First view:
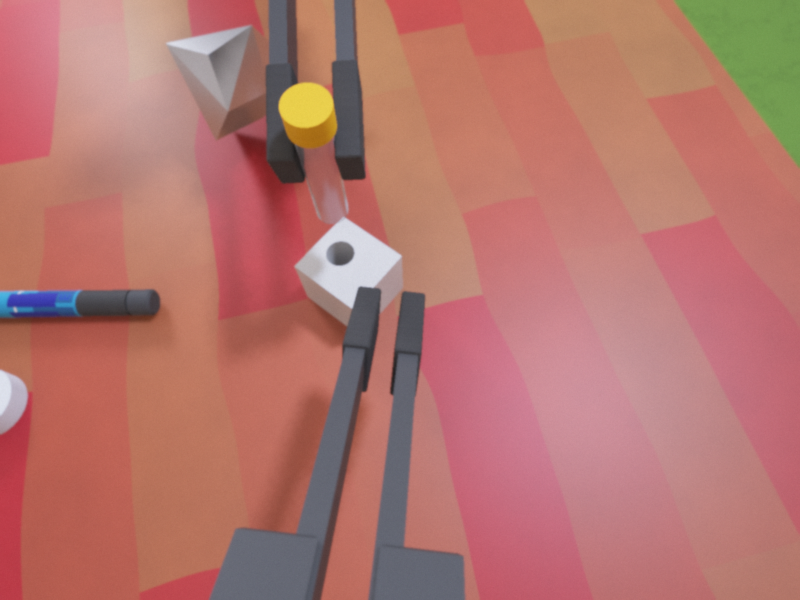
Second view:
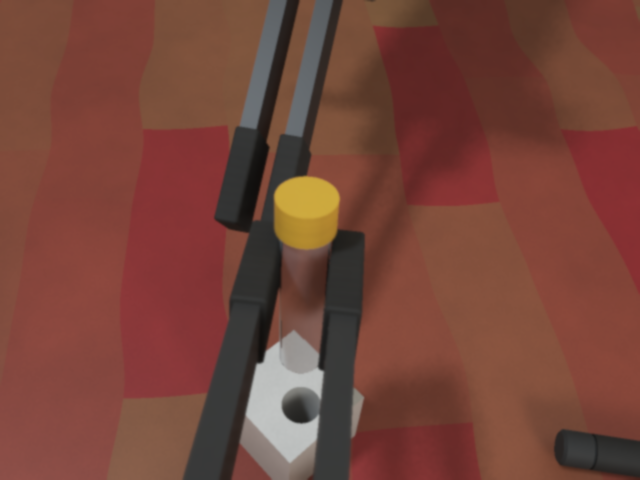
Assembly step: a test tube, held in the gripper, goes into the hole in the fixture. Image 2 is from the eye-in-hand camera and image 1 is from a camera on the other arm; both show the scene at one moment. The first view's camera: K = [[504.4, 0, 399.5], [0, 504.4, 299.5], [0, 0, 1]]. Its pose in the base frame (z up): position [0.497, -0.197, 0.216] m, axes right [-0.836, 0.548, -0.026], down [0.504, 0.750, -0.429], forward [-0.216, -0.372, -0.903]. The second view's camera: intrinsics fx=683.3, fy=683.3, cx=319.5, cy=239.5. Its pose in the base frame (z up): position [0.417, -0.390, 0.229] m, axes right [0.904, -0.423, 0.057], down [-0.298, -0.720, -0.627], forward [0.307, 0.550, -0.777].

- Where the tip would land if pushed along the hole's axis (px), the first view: (343, 252)
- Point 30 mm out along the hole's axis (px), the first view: (329, 212)
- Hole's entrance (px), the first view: (340, 253)
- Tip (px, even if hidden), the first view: (332, 211)
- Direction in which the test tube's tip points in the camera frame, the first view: [-0.01, 0.31, 0.95]
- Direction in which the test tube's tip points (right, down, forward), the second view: [-0.04, 0.72, 0.69]
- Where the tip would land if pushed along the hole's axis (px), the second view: (297, 405)
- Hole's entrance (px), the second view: (301, 404)
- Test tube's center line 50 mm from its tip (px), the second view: (305, 225)
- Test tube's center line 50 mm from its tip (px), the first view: (311, 125)
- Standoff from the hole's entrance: 30 mm
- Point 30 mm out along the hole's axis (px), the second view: (305, 357)

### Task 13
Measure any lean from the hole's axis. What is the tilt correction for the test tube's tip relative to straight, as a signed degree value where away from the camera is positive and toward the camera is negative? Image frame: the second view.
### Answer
+7°

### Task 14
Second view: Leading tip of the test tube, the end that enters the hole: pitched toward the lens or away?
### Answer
Toward the lens
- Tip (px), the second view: (300, 357)

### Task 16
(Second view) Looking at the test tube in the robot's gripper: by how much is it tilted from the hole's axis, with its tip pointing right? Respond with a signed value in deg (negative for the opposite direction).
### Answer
1
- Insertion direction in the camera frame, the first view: [0.03, 0.43, 0.90]

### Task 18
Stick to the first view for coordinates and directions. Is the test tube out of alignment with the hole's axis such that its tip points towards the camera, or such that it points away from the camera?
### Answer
Away

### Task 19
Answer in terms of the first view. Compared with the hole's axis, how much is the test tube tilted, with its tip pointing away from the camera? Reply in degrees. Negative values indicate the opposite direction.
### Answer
7

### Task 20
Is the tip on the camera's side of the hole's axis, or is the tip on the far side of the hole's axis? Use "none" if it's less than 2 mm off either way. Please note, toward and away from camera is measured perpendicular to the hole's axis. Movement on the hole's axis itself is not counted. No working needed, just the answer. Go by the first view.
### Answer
none
